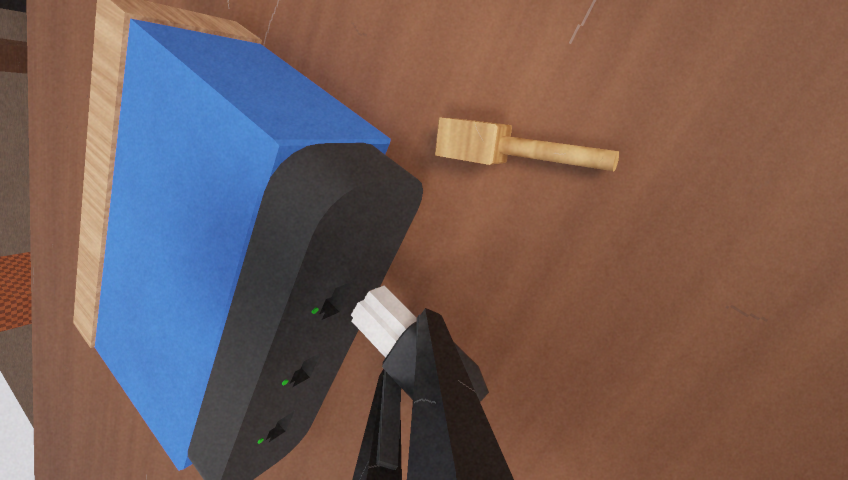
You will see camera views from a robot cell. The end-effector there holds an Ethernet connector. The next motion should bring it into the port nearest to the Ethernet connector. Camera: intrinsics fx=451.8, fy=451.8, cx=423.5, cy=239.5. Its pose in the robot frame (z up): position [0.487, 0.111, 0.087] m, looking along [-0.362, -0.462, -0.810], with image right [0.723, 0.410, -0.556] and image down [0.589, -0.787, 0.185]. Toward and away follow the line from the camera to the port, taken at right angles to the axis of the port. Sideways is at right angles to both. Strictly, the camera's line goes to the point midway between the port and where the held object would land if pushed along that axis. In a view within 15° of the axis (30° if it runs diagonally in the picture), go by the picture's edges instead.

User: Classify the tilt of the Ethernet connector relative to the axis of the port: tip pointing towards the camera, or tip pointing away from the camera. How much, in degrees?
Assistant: towards, 2°

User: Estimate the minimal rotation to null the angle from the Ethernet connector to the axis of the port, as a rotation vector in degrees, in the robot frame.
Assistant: [0, 0, 3]

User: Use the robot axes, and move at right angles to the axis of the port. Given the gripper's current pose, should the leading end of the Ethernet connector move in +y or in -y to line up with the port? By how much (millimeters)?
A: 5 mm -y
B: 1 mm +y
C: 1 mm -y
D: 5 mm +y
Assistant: A

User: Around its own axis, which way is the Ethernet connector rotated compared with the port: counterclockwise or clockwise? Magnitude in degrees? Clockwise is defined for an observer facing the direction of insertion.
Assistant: clockwise, 2°

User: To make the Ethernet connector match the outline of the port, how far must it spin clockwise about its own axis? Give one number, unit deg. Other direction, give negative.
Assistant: -2

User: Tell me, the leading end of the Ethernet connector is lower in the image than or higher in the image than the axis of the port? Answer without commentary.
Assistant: higher

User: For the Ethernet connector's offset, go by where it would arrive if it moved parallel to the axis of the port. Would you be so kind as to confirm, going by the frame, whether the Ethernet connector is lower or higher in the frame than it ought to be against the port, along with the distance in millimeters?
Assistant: Higher, 5 mm

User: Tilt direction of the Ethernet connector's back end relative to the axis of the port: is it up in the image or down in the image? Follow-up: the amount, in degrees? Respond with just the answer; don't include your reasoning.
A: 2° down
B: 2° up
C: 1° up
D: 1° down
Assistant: A

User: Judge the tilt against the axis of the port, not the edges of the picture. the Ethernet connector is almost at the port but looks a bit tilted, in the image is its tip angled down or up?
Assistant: its tip is angled up.

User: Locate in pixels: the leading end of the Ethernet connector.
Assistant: [367, 302]

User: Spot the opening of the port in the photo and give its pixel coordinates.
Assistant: [337, 300]

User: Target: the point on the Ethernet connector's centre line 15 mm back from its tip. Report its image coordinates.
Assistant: [404, 340]

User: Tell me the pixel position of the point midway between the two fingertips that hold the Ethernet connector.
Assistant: [409, 343]

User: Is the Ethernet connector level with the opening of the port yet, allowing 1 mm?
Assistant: no

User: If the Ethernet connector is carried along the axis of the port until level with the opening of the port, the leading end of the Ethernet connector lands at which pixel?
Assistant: [349, 286]
